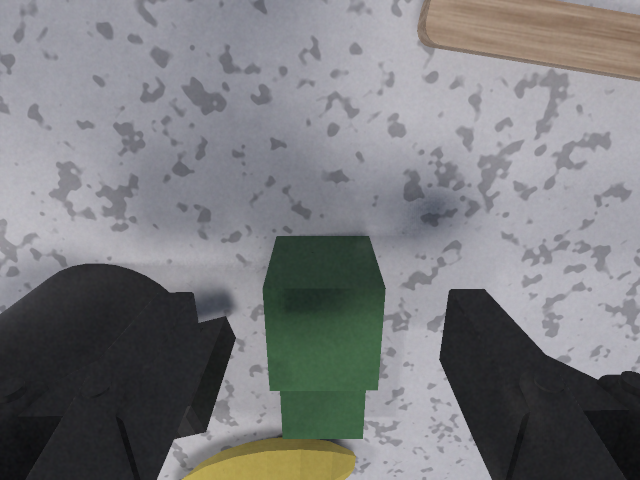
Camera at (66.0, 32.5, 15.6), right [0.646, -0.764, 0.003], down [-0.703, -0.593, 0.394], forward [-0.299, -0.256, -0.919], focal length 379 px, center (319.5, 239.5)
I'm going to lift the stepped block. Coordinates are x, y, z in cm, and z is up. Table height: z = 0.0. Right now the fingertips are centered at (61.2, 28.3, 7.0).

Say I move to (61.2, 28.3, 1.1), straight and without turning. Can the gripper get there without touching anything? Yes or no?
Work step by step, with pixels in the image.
Path of the gripper's tip: (321, 328) to (320, 241)
Height above the table: 7.0 cm to 1.1 cm
Nothing is in the way.
Answer: Yes
